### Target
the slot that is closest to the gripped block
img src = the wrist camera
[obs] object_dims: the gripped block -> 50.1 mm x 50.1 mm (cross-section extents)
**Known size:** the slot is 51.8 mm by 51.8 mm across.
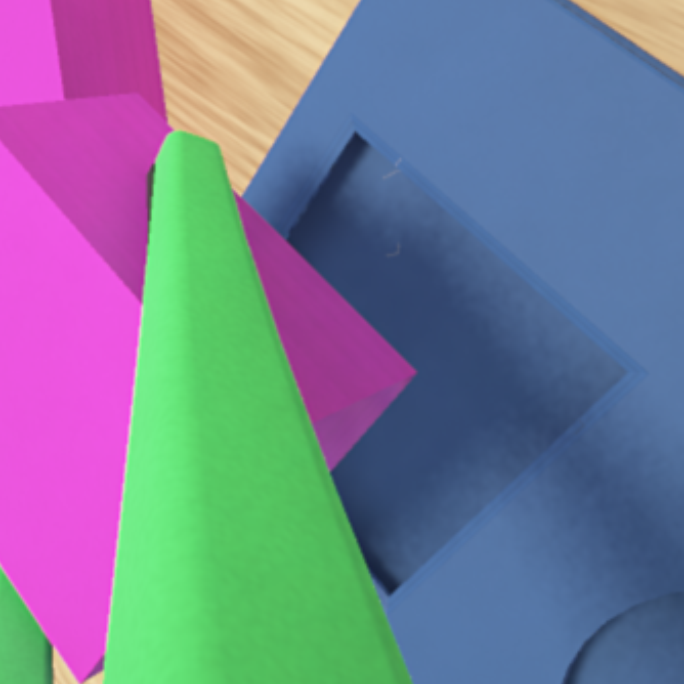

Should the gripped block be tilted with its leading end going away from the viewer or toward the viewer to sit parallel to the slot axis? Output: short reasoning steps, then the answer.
Leading end at (178, 360)
20 mm back along its center line: (65, 401)
If it were straight, that would be at (64, 382)
The difference has a component of 3.6 px away from the viewer
At about 5.08 px/mm, that's 3.6 / 5.08 = 0.7 mm
Its back end leans asin(0.7 / 20) = 2° that way, so its leading end points toward the viewer
So: Away
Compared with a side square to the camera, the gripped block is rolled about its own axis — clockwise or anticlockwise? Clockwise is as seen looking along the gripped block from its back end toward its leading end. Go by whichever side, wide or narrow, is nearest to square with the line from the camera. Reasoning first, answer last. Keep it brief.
Across its leading end, its midline runs from (73, 238) to (301, 503)
Square to the camera, that would run from (116, 187) to (242, 535)
So it's rolled about 29° anticlockwise
So: Anticlockwise
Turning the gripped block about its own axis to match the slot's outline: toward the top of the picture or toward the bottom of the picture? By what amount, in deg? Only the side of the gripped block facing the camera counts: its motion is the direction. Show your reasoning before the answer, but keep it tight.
Across its leading end, its midline runs from (73, 238) to (301, 503)
Matched to the slot, that would run from (72, 242) to (304, 500)
So it's rolled about 2° toward the bottom of the picture
So: Up, 2 degrees
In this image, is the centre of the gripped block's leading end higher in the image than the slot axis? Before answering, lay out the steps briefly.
Leading end at (178, 360), slot at (368, 370)
Gap along the axis ≈ 35.0 mm
Pushed straight in, it lands at (330, 331)
Its miss has a component of 45.5 px toward the top of the picture
Scale that way ≈ 6.37 px/mm
Offset = 45.5 / 6.37 = 7.1 mm
So: Yes
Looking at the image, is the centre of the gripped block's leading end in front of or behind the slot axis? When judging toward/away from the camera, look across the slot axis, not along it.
Behind
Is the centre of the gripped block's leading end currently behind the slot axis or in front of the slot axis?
Behind
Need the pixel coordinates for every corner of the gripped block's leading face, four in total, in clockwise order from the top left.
(137, 92), (417, 372), (215, 601), (24, 352)
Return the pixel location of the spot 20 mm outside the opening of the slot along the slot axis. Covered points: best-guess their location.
(289, 389)
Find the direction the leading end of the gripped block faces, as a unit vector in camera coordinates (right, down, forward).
[0.75, -0.25, 0.62]
